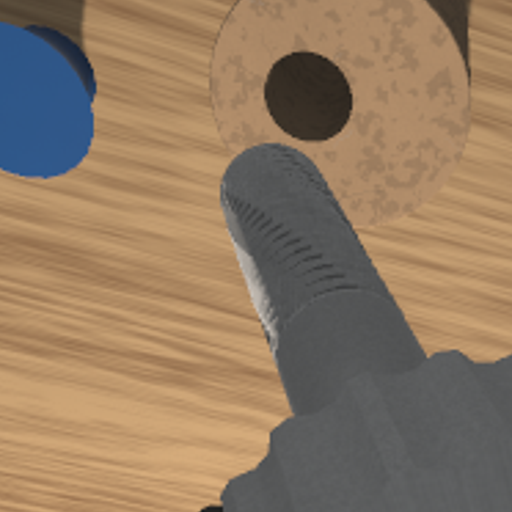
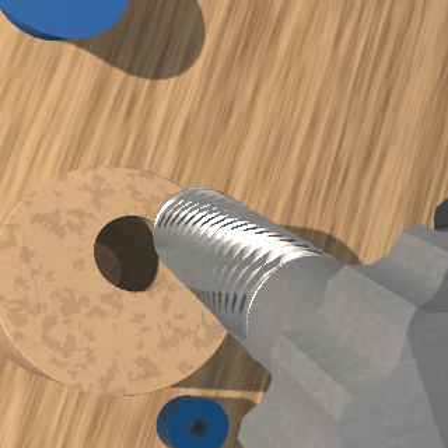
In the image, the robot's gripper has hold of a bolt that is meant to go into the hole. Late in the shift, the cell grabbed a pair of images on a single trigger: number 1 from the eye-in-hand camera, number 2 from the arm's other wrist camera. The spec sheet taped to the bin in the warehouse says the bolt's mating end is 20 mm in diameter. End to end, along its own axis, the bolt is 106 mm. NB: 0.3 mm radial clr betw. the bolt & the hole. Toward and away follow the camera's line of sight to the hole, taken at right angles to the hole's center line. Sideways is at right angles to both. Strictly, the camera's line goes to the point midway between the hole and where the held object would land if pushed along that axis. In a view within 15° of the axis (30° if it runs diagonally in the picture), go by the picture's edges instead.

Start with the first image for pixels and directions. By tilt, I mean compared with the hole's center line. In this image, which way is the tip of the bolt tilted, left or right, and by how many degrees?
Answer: Left, 17.6 degrees
